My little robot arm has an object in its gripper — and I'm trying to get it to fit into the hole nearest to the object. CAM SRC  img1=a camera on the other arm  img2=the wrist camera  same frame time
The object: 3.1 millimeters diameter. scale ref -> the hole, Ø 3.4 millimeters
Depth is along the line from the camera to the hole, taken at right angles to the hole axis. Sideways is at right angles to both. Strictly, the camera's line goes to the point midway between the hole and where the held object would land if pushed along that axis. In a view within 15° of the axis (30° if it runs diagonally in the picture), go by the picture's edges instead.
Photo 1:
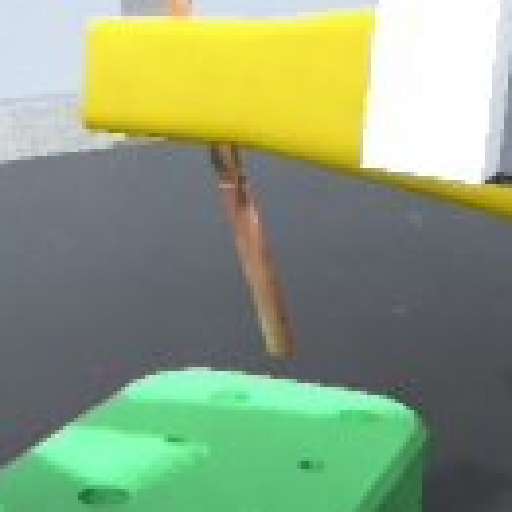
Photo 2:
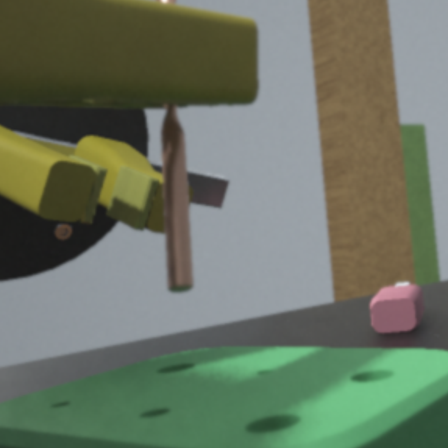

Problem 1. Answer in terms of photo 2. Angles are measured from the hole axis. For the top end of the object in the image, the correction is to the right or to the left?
left
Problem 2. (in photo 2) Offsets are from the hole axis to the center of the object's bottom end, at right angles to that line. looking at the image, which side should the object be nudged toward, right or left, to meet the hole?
left
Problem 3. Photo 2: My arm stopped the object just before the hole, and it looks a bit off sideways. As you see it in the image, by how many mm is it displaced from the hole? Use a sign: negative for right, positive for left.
-4 mm
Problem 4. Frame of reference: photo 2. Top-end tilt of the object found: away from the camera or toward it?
The top end is tilted 18° away from the camera.
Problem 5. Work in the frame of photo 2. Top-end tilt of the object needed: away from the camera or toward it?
The top end needs tilting 18° toward the camera.
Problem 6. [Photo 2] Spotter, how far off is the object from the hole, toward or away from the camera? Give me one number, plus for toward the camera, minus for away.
-3 mm
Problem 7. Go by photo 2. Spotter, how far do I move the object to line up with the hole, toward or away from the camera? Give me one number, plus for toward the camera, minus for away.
+3 mm
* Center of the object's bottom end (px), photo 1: [281, 350]
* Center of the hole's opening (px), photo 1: [312, 465]
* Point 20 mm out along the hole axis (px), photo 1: [320, 303]
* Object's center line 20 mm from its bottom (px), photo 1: [235, 192]
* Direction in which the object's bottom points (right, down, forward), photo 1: [0.32, 0.83, 0.46]
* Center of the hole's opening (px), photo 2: [154, 413]
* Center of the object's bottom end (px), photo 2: [180, 290]
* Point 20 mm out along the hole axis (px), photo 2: [143, 243]
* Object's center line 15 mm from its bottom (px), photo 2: [175, 179]
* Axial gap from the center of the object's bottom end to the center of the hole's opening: 14 mm
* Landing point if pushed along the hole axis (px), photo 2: [188, 401]
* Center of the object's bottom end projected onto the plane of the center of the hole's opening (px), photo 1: [278, 458]
